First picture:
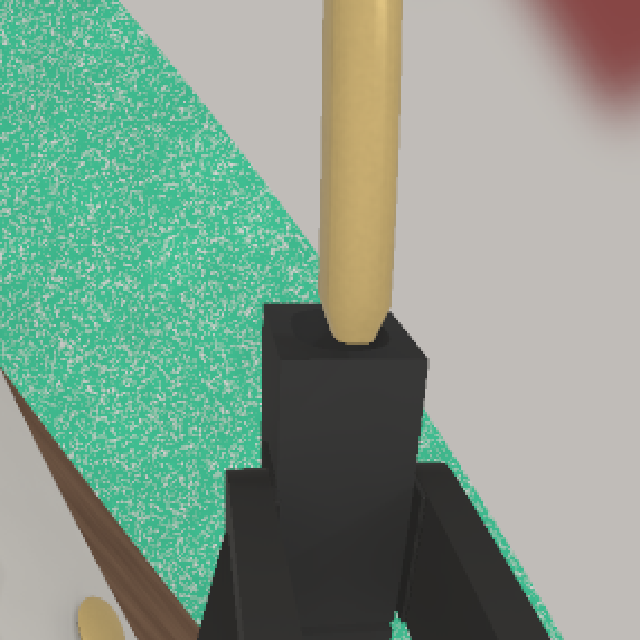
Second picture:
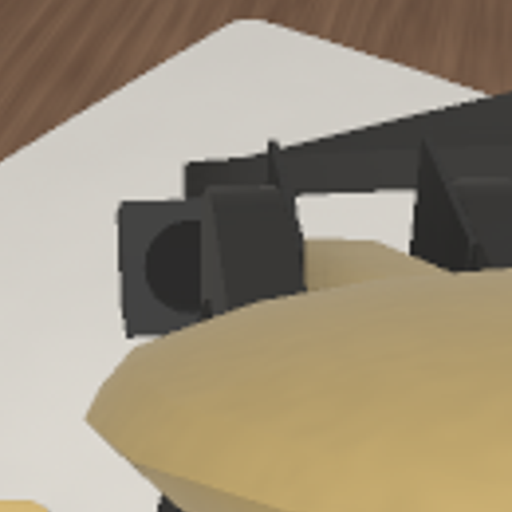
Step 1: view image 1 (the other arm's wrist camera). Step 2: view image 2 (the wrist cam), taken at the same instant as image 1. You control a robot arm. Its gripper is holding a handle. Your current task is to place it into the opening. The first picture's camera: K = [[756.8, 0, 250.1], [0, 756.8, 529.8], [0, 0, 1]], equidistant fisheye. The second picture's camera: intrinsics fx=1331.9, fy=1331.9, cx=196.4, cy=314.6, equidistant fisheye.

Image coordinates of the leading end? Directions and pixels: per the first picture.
(351, 335)

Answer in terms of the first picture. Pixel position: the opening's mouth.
(338, 328)

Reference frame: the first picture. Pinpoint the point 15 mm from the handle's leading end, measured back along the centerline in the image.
(357, 191)

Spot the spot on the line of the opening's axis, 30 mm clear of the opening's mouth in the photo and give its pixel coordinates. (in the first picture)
(349, 67)

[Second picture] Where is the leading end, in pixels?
(292, 267)

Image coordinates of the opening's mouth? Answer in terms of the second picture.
(211, 266)

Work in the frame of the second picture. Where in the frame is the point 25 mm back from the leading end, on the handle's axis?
(311, 273)

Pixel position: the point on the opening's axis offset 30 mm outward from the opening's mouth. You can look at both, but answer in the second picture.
(236, 273)

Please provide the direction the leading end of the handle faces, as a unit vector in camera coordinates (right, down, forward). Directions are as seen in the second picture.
[0.00, -0.06, 1.00]

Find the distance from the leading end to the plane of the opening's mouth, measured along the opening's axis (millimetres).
2 mm

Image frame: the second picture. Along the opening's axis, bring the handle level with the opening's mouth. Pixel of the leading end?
(289, 266)

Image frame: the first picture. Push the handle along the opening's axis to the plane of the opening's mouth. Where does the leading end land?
(350, 355)

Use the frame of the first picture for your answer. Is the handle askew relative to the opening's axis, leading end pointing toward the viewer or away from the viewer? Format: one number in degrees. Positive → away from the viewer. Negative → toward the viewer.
-4

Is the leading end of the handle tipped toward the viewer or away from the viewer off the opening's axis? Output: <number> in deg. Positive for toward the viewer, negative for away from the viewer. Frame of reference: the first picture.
4

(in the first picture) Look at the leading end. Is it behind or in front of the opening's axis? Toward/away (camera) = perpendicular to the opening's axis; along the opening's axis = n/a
In front

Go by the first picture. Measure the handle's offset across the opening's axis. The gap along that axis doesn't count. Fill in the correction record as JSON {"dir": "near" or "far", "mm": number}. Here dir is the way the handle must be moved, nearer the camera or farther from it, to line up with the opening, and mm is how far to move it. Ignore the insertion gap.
{"dir": "far", "mm": 9}

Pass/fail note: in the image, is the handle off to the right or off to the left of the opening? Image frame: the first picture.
Off to the right

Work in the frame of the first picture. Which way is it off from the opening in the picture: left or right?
Right

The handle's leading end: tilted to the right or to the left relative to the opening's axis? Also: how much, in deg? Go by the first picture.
Right, 1°
